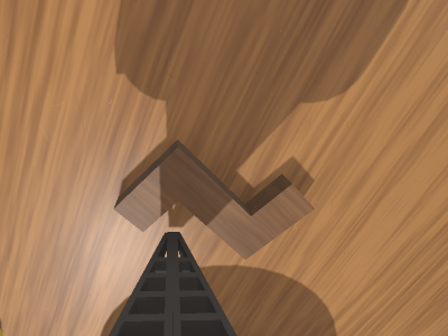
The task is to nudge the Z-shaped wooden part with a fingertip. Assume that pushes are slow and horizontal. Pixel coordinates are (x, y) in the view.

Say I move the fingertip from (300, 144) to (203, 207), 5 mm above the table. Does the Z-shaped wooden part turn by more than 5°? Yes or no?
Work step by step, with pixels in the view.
In the view, it goes mostly left.
The center of mass is at (213, 202).
The push's line passes through the center of mass.
Pushing left, through the center of mass, slides it with almost no turn.
Answer: No
